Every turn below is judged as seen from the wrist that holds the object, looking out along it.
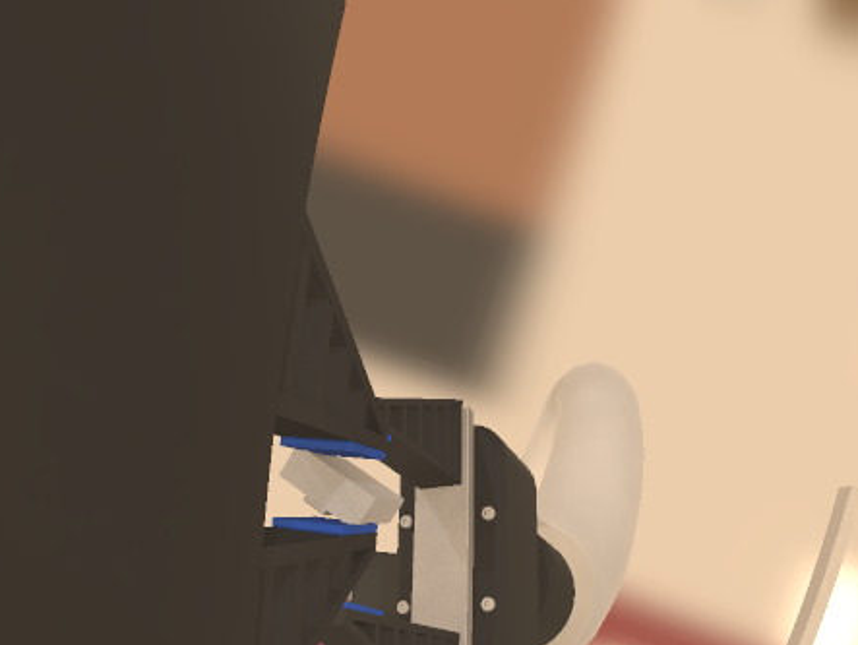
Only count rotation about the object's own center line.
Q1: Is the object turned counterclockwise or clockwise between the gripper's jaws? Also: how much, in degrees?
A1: 28 deg clockwise

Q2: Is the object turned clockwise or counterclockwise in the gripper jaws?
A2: Clockwise
